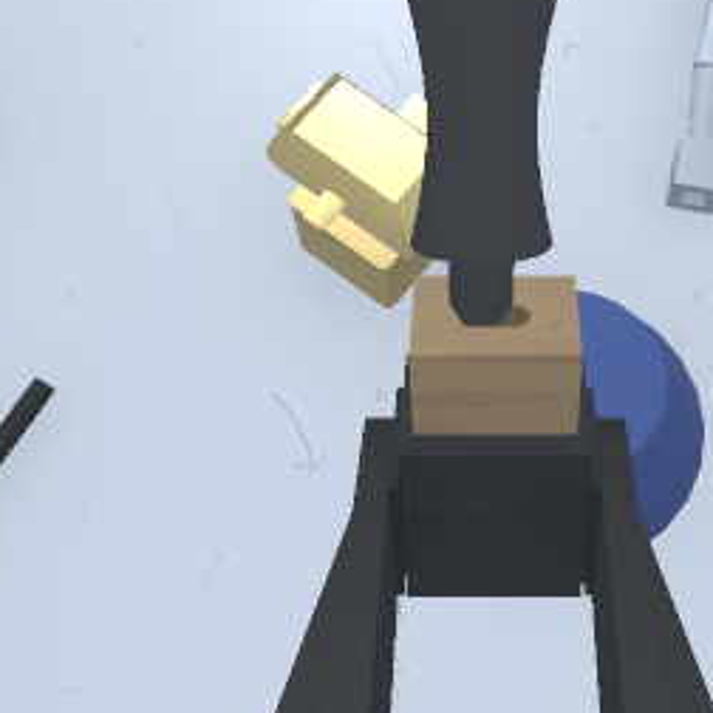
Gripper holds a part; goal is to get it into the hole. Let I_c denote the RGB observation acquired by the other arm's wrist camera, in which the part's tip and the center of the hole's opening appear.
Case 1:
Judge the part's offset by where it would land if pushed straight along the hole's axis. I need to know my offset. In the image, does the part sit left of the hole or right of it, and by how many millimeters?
Left of it, 1 mm
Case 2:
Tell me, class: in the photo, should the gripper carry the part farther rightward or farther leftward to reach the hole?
It should carry it farther rightward.
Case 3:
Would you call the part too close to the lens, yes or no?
Yes
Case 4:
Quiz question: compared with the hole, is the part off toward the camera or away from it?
Toward it
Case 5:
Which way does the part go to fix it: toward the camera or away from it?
Away from the camera, 4 mm.
